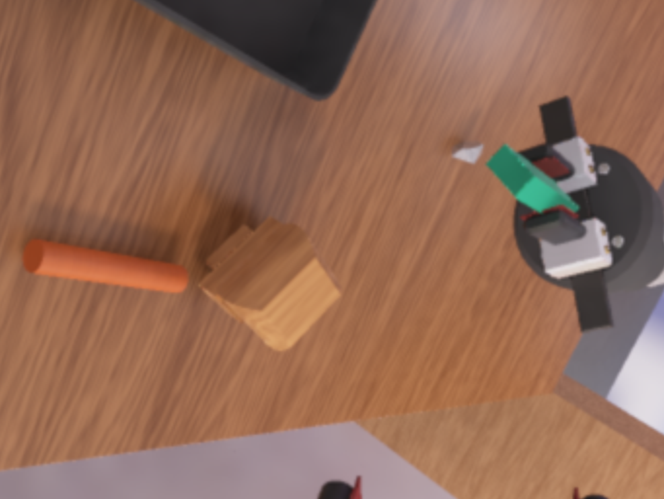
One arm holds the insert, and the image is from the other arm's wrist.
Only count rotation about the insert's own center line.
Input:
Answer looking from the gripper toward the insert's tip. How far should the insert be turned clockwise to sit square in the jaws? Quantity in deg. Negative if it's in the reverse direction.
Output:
-31

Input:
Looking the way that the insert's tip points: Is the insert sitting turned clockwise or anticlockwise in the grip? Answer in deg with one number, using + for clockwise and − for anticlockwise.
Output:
31

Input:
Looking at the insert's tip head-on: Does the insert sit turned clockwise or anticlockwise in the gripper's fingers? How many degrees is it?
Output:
31 degrees anticlockwise
